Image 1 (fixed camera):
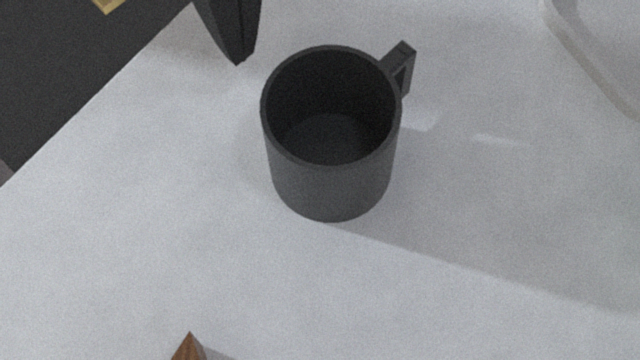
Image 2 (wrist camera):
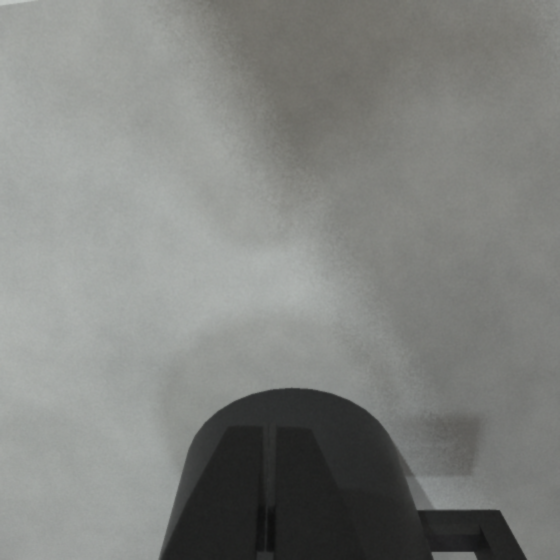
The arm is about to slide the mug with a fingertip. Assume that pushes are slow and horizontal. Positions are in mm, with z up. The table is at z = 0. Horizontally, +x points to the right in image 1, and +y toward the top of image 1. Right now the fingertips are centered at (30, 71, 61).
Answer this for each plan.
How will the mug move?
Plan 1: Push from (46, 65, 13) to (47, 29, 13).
It slides, and turns counterclockwise by about 25° (seen from above).
